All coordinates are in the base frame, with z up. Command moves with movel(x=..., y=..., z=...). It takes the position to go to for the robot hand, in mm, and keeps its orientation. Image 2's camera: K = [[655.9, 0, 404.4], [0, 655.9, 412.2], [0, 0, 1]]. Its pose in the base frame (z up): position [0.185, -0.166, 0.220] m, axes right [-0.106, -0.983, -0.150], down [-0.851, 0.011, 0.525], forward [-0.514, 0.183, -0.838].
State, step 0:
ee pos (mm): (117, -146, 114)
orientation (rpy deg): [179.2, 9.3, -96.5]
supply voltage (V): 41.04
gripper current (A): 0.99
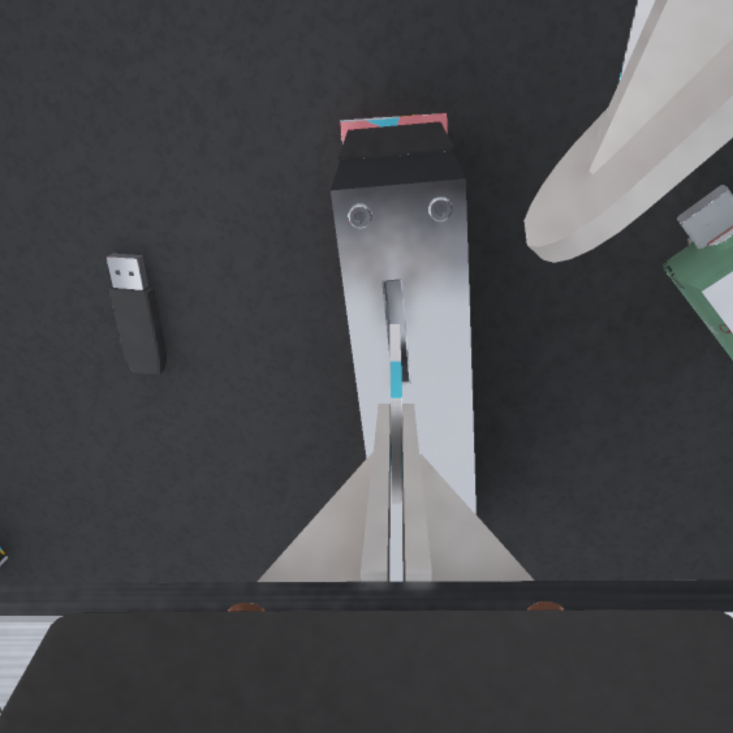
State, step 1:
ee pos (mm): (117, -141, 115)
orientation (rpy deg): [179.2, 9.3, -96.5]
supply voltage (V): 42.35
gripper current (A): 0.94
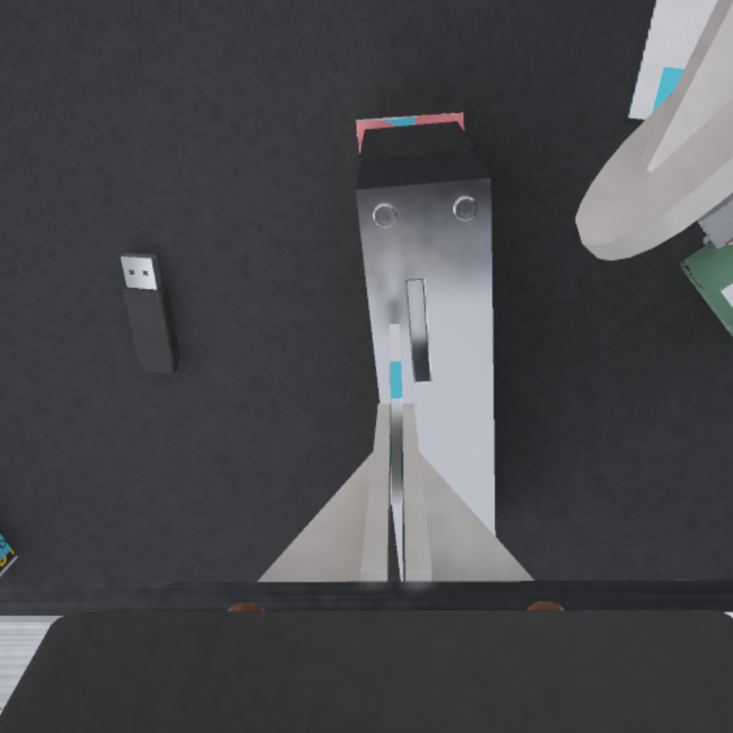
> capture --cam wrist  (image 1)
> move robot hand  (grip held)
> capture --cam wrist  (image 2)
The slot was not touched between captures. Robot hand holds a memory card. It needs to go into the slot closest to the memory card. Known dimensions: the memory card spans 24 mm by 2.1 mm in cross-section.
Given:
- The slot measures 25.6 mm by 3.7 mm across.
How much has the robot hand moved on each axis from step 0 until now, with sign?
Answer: (0, 5, 1)
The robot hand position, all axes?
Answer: (117, -141, 115)
